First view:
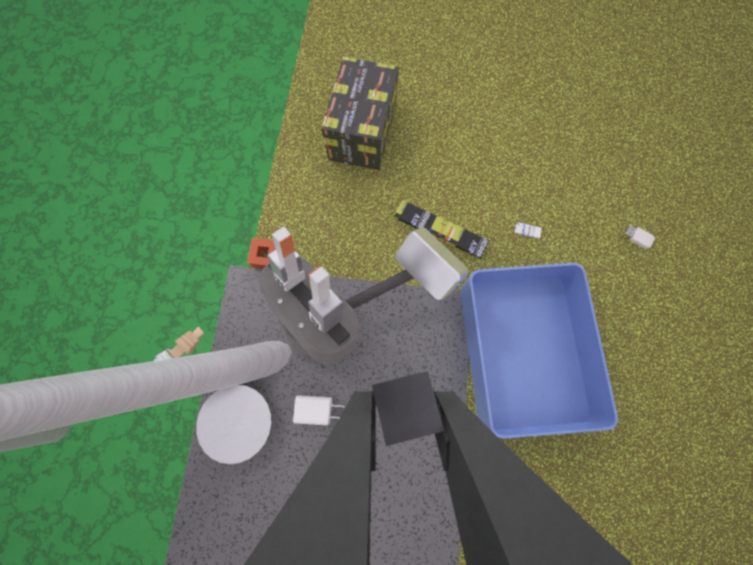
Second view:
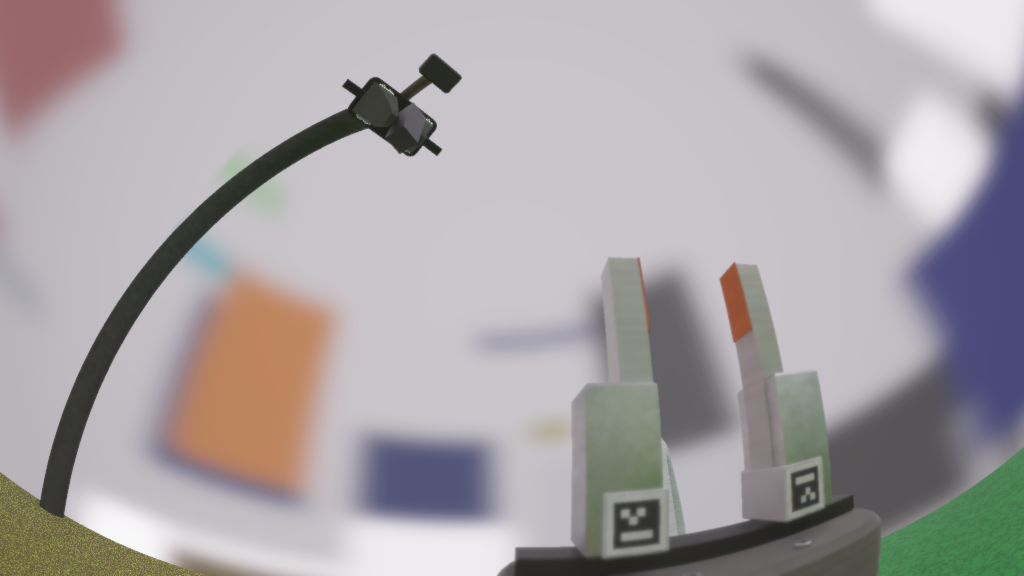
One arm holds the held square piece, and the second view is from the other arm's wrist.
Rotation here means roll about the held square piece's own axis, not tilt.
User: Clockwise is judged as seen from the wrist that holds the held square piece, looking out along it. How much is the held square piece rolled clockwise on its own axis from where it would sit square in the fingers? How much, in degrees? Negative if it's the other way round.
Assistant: -14
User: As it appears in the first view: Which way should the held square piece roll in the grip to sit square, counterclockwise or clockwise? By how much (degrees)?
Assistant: 14 degrees clockwise
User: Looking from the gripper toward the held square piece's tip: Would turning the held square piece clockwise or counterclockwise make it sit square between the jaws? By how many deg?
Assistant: 14 degrees clockwise
